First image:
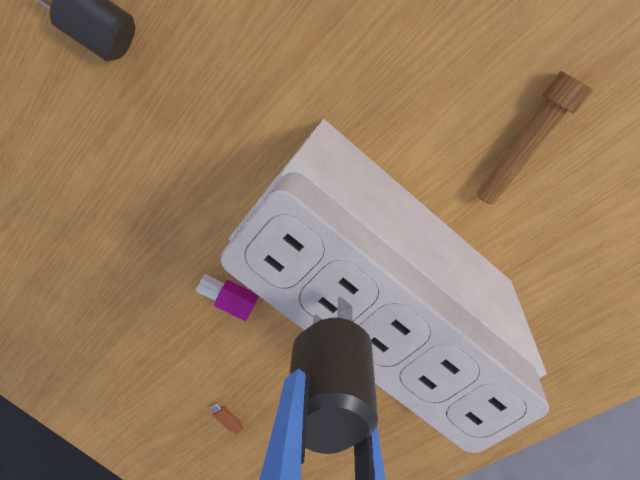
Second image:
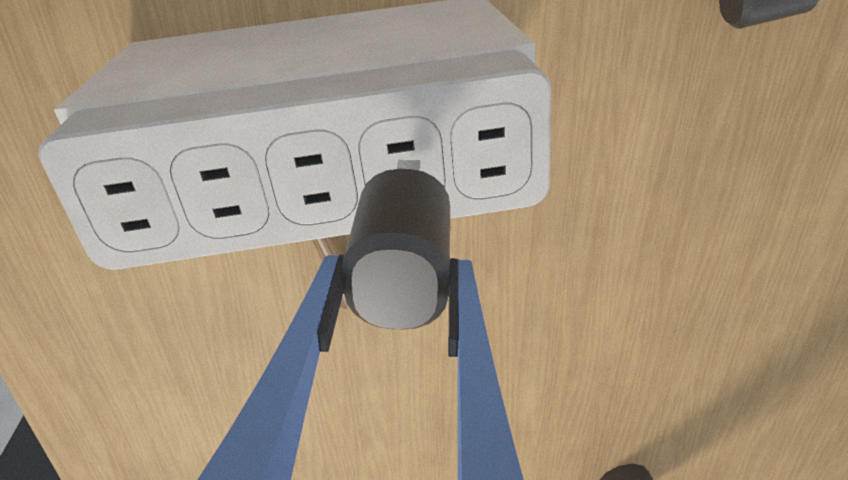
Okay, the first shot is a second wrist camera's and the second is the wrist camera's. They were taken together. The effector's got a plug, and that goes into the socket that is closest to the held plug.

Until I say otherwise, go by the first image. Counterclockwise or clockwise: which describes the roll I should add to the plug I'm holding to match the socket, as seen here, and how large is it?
Counterclockwise, 6.4°.
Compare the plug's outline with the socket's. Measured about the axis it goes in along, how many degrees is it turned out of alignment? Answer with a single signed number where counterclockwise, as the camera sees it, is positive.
-6.4 degrees
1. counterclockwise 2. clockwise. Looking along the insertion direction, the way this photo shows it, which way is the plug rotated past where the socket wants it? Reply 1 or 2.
2
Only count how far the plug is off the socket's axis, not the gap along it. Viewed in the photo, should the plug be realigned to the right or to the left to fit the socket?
Right
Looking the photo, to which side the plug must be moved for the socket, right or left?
Right
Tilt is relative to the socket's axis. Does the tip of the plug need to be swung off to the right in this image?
Yes.
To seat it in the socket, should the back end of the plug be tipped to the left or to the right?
left
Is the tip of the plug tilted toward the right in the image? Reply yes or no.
no
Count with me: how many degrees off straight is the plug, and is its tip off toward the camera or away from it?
4.6 degrees, toward the camera.
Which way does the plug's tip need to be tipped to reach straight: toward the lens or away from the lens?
Away from the lens, by 4.6°.
